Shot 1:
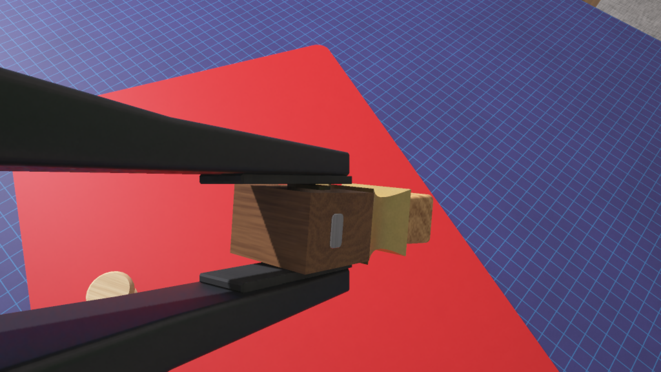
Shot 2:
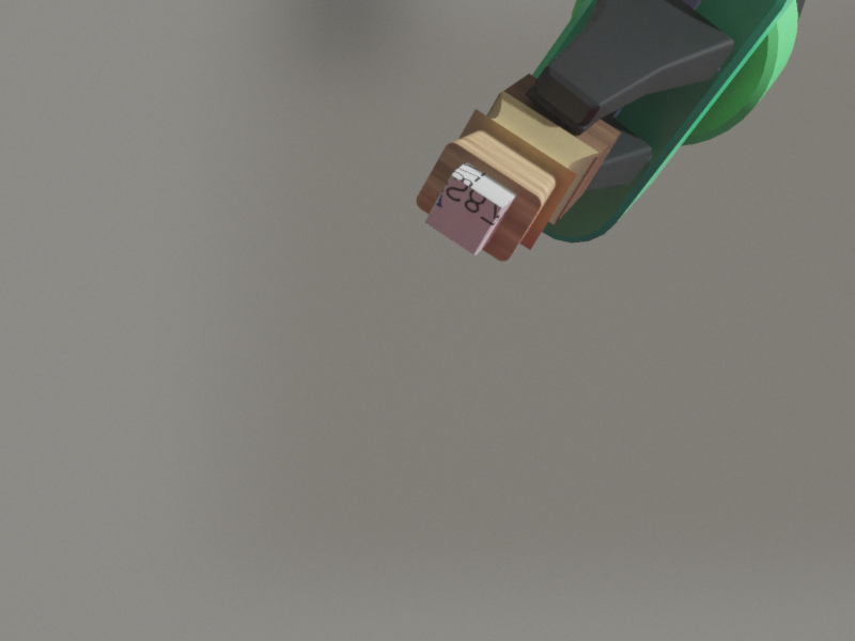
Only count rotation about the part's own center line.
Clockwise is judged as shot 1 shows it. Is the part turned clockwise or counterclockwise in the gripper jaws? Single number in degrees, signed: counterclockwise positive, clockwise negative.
-4.6
